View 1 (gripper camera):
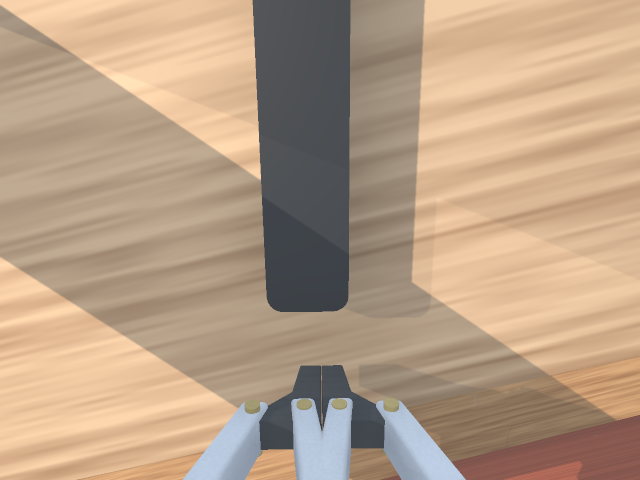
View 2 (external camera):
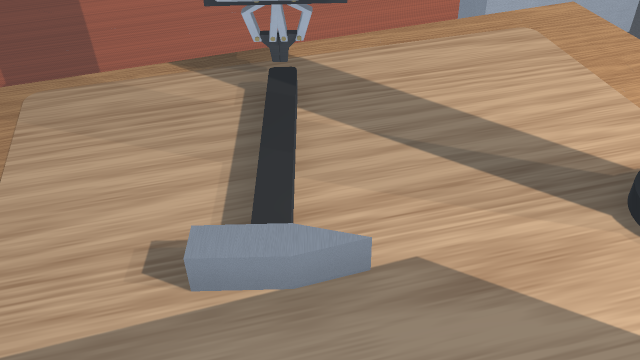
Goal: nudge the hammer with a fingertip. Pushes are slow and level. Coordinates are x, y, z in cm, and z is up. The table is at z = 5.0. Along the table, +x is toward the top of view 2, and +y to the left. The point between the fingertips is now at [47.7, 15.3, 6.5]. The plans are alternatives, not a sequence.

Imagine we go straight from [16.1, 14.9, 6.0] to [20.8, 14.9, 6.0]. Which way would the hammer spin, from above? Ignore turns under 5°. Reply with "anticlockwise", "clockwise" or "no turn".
no turn

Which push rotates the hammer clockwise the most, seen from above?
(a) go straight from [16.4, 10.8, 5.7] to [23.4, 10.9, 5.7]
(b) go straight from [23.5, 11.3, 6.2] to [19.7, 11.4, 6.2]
(b)

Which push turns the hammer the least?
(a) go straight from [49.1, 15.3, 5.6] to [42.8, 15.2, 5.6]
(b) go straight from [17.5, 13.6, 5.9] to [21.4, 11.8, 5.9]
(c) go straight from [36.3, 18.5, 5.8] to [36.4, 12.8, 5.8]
(a)

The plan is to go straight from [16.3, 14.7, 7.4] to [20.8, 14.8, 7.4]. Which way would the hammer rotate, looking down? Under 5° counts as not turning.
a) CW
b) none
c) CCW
b

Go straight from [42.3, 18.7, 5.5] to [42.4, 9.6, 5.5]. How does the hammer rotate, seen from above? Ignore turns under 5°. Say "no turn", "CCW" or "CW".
CW

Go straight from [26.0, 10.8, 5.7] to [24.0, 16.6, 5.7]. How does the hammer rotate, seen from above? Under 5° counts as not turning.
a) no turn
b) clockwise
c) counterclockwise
c

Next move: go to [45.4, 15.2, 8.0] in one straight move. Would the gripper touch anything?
No

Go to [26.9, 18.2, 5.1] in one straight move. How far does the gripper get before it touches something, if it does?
About 2.4 cm
